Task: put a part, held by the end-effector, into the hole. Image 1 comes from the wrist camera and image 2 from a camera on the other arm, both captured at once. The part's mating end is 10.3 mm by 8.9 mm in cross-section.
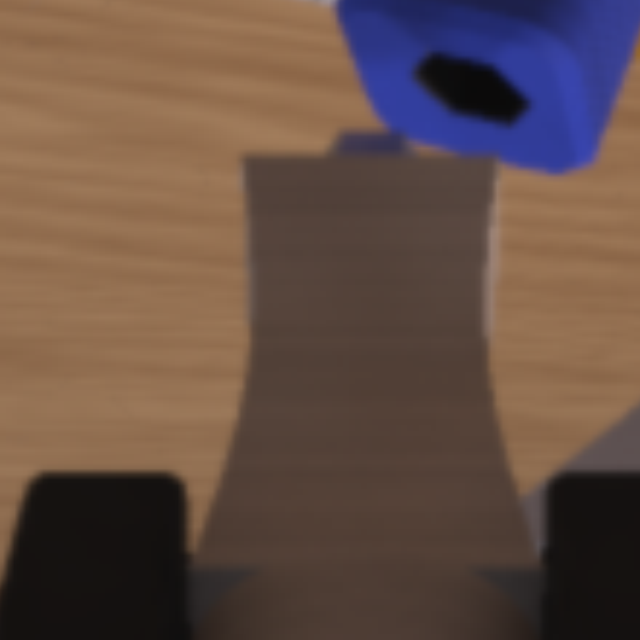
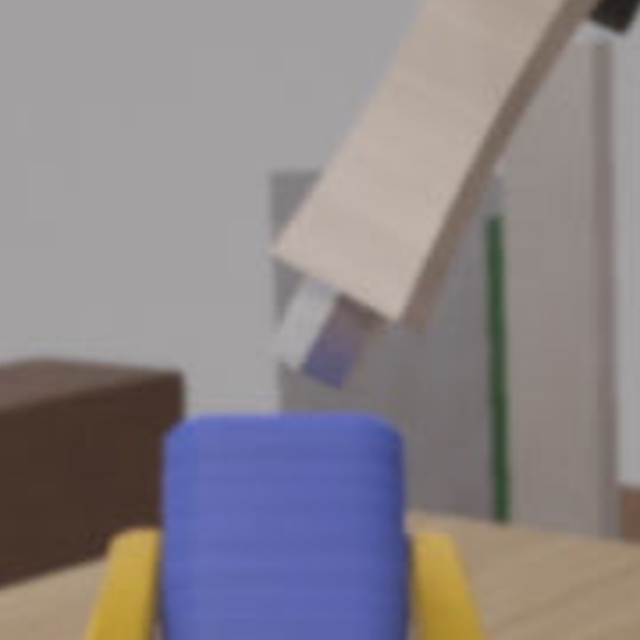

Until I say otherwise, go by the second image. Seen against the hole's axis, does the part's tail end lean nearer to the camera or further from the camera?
nearer
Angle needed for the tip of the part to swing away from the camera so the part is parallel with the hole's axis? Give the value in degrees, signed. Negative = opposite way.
-27
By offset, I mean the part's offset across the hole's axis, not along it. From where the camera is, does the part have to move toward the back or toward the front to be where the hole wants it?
front
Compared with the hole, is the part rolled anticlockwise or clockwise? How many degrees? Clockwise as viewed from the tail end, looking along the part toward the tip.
clockwise, 5°
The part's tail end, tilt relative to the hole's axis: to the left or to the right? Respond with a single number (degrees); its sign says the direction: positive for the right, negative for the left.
29
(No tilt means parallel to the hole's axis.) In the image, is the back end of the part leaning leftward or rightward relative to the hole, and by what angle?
Rightward, 29°
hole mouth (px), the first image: (470, 89)
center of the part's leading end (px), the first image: (371, 175)
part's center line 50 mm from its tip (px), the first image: (366, 609)
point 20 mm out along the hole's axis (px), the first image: (385, 296)
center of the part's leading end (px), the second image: (306, 373)
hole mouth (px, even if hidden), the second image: (297, 447)
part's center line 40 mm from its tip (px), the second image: (487, 38)
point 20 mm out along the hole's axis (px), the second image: (296, 272)
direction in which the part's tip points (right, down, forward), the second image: [-0.47, 0.88, 0.05]
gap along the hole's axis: 10.4 mm
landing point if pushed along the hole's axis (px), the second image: (306, 464)
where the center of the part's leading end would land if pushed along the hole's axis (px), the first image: (416, 71)
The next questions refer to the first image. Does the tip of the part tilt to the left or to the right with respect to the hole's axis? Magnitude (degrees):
left, 12°
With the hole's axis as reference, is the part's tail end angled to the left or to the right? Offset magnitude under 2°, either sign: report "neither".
right
